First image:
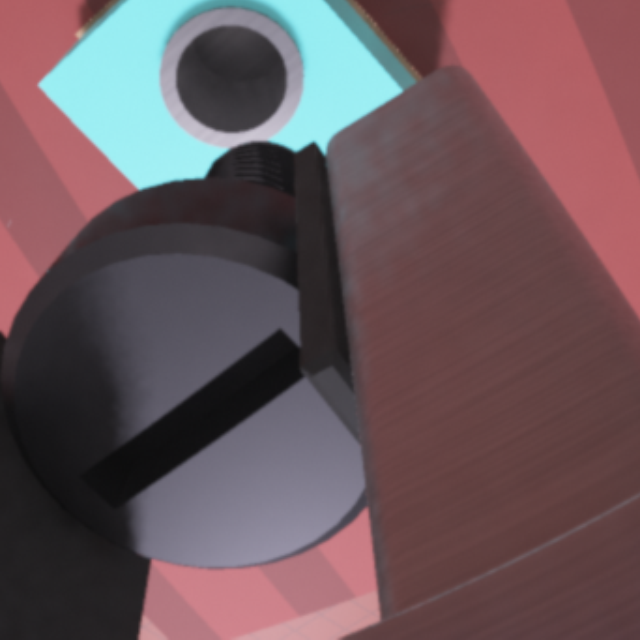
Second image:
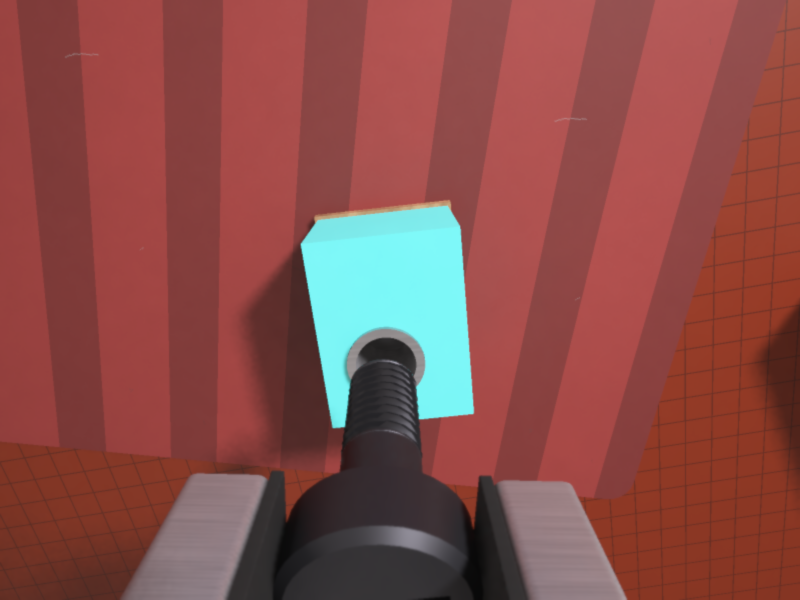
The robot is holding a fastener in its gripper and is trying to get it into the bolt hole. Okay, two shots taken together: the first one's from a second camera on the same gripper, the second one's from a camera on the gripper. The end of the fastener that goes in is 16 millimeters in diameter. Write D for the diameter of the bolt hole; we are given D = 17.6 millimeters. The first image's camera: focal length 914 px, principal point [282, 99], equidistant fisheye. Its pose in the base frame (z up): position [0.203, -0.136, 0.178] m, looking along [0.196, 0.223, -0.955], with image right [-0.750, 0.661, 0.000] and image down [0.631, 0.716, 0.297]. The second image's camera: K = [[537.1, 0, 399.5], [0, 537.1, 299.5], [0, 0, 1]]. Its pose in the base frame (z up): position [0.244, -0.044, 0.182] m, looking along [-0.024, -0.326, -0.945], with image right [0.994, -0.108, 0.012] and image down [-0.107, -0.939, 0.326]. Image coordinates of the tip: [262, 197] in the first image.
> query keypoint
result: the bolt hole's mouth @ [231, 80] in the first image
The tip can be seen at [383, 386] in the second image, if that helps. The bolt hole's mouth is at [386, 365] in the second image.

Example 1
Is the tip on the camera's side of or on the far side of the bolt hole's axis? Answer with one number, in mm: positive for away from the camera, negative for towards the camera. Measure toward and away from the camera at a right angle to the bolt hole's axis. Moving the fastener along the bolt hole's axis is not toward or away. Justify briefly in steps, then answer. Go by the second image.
The second image: tip at [383, 386], bolt hole at [386, 365]
The first image: tip at [262, 197], bolt hole at [231, 80]
Let g be the gap along the axis, d the offset away from the second image's camera, and s the offset to the right in the second image
s ≈ -0.7 mm
In the second image it looks 4.8 mm out along the axis: 0.44 g + 0.9 d = 4.8
In the first image it looks 14.0 mm out along the axis: 0.28 g - 0.68 d + 0.67 s = 14.0
Solving: g = 29.5 mm, d = -9.1 mm
Final answer: -9.1
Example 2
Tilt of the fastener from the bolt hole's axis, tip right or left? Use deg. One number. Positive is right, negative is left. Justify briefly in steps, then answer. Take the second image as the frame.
Tip at [383, 386]
50 mm back along its center line: [378, 581]
If it were straight, that would be at [376, 550]
The difference has a component of 2.8 px right
At about 6.79 px/mm, that's 2.8 / 6.79 = 0.4 mm
Its tail end leans asin(0.4 / 50) = 0° that way
Final answer: 0
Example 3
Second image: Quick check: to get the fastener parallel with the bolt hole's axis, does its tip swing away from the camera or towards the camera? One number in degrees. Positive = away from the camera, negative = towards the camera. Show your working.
If it were straight, the fastener would be seen about 28° from end-on
It's seen about 35° from end-on
Its tail end leans 35 - 28 = 7° away from the camera, so its tip points towards the camera
Final answer: +7
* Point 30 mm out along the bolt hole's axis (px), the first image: [218, 146]
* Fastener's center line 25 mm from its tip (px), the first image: [239, 272]
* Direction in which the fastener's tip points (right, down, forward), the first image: [0.07, -0.20, 0.98]
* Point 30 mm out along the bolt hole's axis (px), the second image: [384, 421]
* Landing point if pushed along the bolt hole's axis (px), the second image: [384, 336]
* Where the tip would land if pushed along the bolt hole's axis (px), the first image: [266, 123]
